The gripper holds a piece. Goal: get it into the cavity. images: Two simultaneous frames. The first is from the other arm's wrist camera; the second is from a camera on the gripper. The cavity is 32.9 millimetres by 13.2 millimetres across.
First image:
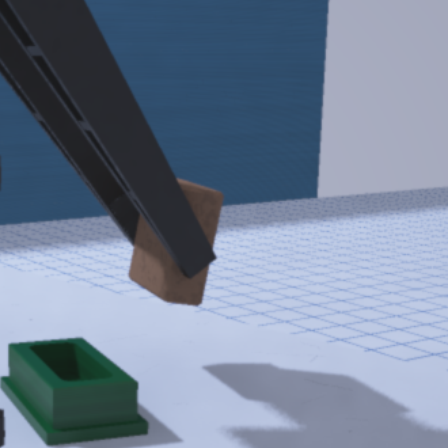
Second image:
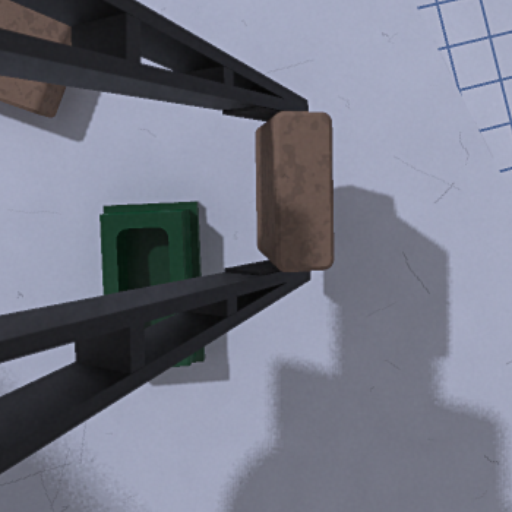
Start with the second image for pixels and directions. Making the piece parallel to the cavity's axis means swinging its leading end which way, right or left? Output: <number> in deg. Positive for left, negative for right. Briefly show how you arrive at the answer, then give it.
Leading end at (279, 189)
30 mm back along its center line: (303, 191)
If it were straight, that would be at (276, 190)
The difference has a component of 26.9 px right
At about 5.11 px/mm, that's 26.9 / 5.11 = 5.3 mm
Its tail end leans asin(5.3 / 30) = 10° that way, so its leading end points left
Answer: -10

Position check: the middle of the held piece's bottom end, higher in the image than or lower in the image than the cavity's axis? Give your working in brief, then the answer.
Leading end at (279, 189), cavity at (144, 291)
Gap along the axis ≈ 9.8 mm
Pushed straight in, it lands at (279, 189)
Its miss has a component of 100.6 px toward the top of the picture
Scale that way ≈ 3.8 px/mm
Offset = 100.6 / 3.8 = 26.5 mm
Answer: higher

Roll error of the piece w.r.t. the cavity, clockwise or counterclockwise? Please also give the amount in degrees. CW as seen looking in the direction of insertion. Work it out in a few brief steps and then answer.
Across its leading end, its midline runs from (278, 129) to (280, 248)
Matched to the cavity, that would run from (276, 129) to (281, 248)
So it's rolled about 2° clockwise
Answer: clockwise, 2°
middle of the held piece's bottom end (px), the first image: (162, 292)
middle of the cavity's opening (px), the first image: (69, 360)
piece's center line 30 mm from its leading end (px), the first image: (183, 188)
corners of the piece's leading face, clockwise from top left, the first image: (129, 278), (159, 282), (199, 306), (166, 302)
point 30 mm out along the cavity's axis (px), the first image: (69, 244)
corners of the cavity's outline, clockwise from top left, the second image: (115, 229), (167, 226), (173, 352), (121, 355)
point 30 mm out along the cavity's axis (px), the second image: (108, 317)
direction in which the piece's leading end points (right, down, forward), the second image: [-0.26, 0.00, 0.96]
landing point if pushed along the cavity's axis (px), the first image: (162, 325)
